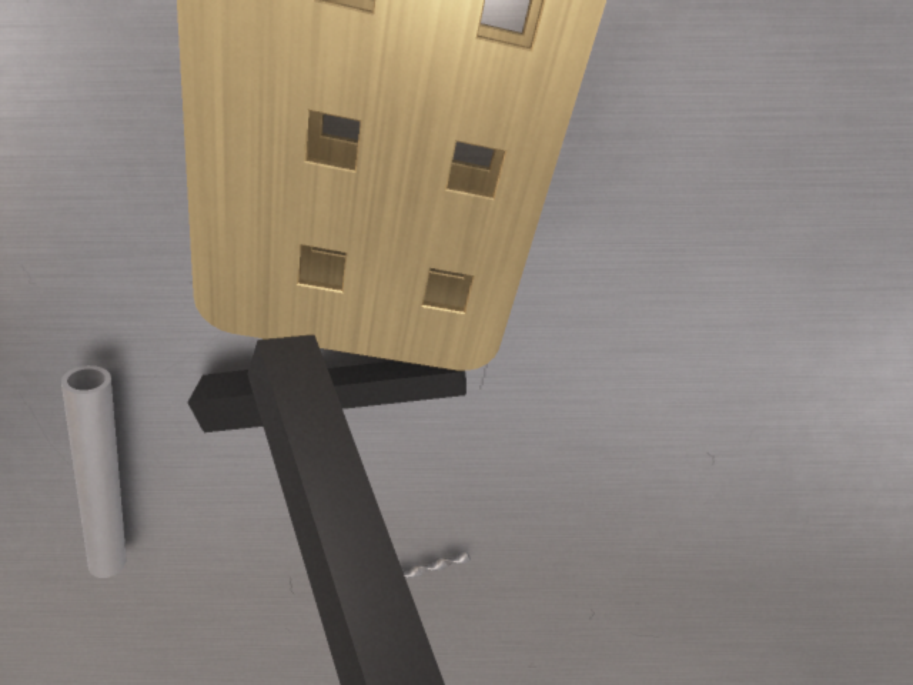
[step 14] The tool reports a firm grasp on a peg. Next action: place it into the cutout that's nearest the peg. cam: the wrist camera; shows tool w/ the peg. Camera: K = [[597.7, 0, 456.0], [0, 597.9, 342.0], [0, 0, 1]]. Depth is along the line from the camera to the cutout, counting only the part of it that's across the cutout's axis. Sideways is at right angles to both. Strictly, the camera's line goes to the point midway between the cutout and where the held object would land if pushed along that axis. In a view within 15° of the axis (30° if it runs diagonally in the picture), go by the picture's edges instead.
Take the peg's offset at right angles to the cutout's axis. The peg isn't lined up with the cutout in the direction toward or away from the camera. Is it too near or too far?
Too near
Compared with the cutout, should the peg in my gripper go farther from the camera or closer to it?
It should go farther from the camera.
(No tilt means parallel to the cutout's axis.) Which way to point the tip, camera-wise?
Away from the camera.
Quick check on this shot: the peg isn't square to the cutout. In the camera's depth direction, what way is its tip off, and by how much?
Toward the camera, 12°
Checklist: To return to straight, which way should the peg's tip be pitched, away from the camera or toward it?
The tip should be pitched 12° away from the camera.
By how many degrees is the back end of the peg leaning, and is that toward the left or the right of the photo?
32°, toward the right.
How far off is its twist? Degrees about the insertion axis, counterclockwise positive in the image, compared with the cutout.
-9
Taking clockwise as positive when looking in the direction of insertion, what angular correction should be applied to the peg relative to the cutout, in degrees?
-9°
